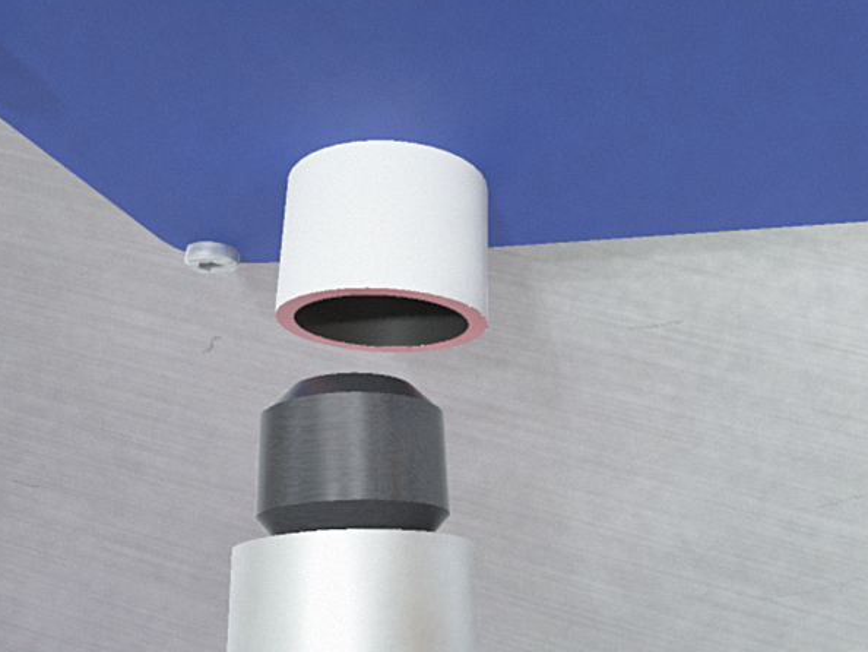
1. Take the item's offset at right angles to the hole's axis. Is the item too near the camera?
Yes

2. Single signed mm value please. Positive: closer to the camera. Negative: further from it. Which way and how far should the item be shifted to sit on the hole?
-2.4

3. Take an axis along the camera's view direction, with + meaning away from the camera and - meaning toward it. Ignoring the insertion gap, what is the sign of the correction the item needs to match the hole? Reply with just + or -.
+

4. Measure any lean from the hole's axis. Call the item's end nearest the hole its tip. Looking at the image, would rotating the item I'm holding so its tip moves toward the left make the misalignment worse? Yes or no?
Yes

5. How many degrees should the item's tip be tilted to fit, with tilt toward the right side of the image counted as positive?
4°

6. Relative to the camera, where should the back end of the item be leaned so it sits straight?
Away from the camera

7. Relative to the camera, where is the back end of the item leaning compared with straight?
Toward the camera

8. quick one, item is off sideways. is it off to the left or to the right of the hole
to the left

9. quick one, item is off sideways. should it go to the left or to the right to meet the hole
to the right

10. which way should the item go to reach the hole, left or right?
right
